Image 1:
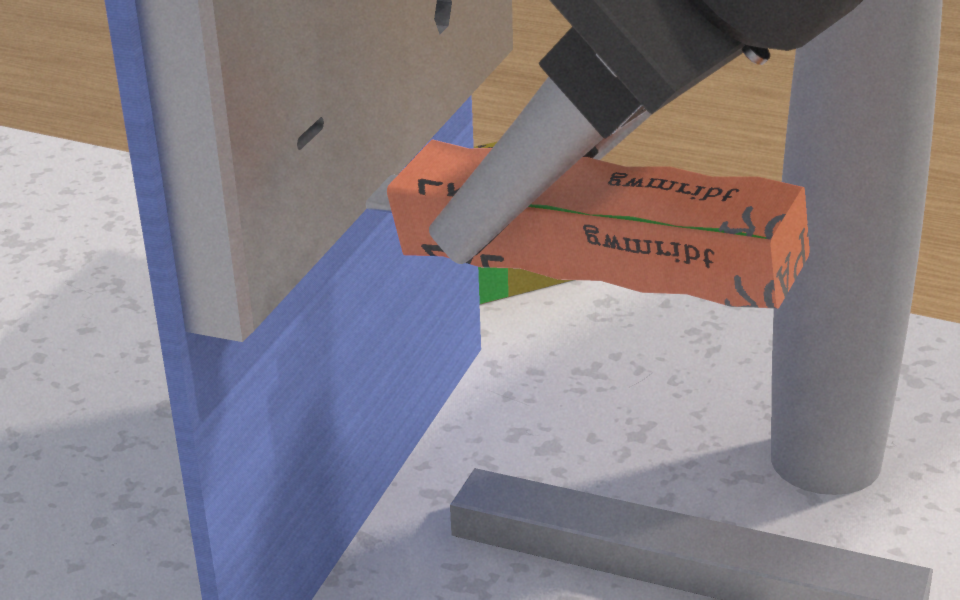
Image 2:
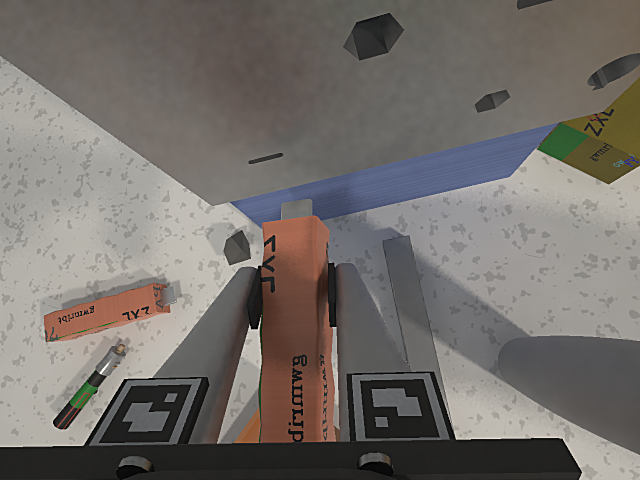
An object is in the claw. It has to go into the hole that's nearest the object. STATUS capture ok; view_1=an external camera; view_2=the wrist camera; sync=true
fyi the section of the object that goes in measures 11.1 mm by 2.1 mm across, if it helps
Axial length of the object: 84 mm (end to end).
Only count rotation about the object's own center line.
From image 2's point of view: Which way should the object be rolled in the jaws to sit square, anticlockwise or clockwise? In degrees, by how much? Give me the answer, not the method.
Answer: 14.3 degrees clockwise
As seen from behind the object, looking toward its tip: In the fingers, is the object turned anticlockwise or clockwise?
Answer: Anticlockwise
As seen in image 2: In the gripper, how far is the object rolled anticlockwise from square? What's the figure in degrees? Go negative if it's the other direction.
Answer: 14.3
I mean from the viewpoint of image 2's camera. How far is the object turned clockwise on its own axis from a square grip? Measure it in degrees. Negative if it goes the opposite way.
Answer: -14.3
